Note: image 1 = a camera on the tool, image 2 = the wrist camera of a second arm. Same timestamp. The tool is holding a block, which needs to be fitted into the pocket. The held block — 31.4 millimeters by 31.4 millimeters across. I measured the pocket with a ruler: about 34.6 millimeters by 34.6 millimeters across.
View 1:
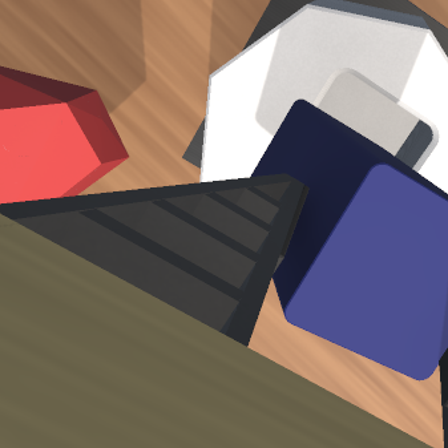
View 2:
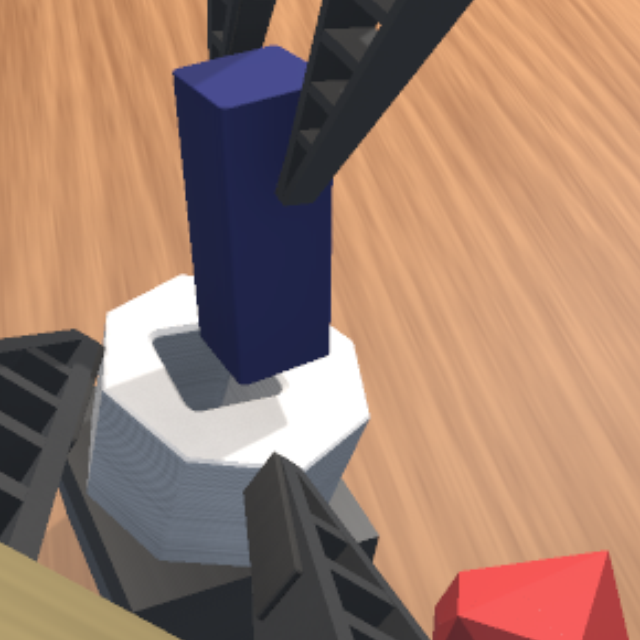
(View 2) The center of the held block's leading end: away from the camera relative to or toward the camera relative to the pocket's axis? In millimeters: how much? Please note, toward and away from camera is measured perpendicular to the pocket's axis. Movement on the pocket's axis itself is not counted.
Toward, 0.7 mm
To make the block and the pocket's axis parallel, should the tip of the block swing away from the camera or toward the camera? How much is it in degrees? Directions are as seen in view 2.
Away, 2°
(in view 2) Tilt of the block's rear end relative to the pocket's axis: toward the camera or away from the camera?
Away
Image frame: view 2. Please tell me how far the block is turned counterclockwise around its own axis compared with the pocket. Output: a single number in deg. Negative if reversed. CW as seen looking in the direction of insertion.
0
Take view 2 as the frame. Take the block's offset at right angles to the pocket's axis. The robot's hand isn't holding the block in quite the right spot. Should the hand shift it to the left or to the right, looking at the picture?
It should shift it to the left.
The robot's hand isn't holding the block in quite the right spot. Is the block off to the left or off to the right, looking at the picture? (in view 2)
It's off to the right.
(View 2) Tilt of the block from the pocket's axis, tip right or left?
Right
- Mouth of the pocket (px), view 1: [360, 148]
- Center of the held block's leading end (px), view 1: [316, 171]
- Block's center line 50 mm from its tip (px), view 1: [357, 221]
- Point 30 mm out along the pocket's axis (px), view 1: [355, 177]
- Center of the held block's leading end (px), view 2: [263, 344]
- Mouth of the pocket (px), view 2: [218, 361]
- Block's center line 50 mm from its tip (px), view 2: [256, 199]
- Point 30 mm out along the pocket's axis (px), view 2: [237, 290]
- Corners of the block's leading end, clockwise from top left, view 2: [197, 333], [283, 304], [333, 354], [241, 388]
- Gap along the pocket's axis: 13.4 mm
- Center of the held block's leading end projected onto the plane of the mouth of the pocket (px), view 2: [253, 374]
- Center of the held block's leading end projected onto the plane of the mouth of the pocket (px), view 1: [321, 158]
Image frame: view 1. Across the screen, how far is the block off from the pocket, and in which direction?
10.5 mm to the left
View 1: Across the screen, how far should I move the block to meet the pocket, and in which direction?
10.5 mm to the right
